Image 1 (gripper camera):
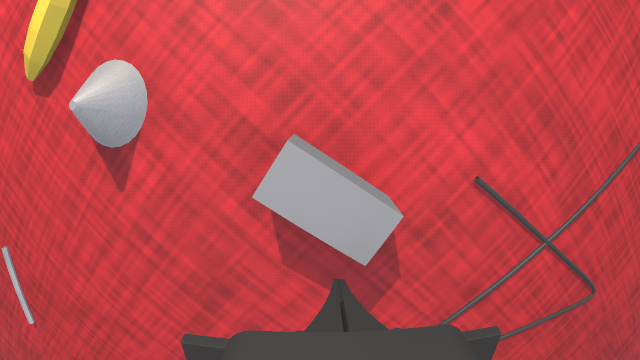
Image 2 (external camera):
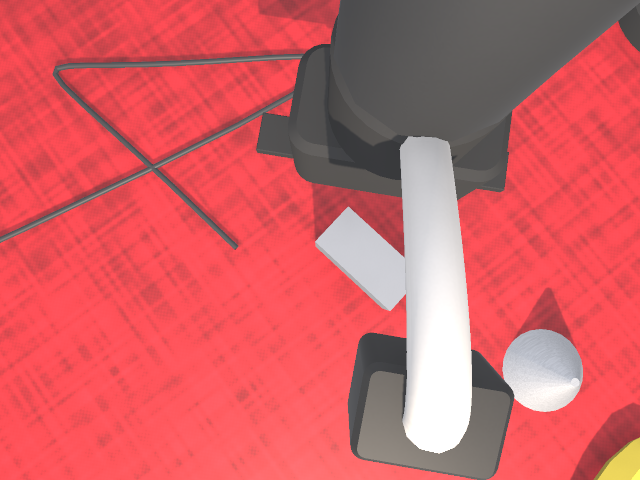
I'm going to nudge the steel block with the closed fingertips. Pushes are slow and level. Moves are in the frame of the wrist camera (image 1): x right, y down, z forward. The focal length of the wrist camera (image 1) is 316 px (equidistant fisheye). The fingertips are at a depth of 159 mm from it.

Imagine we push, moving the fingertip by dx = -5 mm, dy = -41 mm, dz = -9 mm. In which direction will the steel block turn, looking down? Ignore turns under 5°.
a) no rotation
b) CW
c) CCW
c
